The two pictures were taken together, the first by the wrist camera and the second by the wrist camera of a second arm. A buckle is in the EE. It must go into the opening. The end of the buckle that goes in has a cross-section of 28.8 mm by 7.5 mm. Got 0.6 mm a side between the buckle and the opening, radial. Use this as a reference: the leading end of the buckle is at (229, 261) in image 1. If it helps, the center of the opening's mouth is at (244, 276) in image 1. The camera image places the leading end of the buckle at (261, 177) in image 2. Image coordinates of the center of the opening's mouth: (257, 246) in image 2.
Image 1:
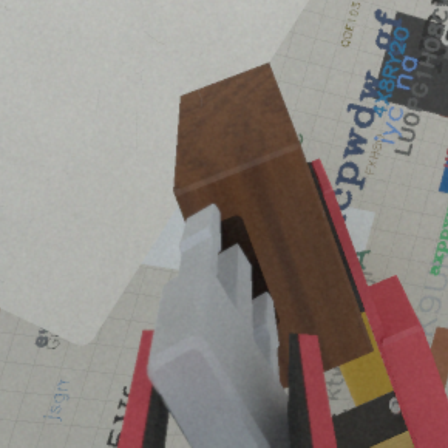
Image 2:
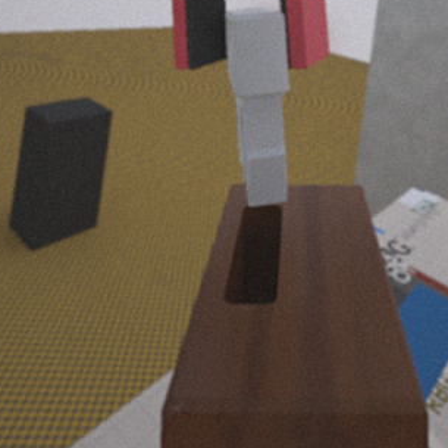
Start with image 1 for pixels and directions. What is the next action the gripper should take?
Tilt the buckle's rear end 5 deg right, pivoting on its leading end. Twist it 11 deg clockwise, as seen from its rear end. Move the buckle 3.0 mm right and 10.8 mm away from the camera. Then guide it straight in.
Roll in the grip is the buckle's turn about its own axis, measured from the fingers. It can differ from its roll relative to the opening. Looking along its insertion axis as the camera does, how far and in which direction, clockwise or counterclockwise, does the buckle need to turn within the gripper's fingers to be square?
It needs to turn 32° clockwise in the fingers.
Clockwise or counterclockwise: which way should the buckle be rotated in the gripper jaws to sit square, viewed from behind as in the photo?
Clockwise
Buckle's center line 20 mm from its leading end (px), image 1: (227, 347)
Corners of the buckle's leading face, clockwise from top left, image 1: (185, 219), (214, 202), (274, 302), (245, 318)
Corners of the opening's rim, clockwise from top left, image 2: (244, 204), (283, 205), (276, 304), (221, 304)
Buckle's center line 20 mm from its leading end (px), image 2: (254, 82)
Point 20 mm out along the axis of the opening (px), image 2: (257, 139)
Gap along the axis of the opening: 7.8 mm
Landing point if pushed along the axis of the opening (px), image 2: (261, 214)
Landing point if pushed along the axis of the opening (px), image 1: (227, 234)
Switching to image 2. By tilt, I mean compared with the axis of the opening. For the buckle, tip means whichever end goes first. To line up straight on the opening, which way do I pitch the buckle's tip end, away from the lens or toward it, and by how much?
Away from the lens, 3°
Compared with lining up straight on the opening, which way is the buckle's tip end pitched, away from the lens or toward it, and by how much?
Toward the lens, 3°
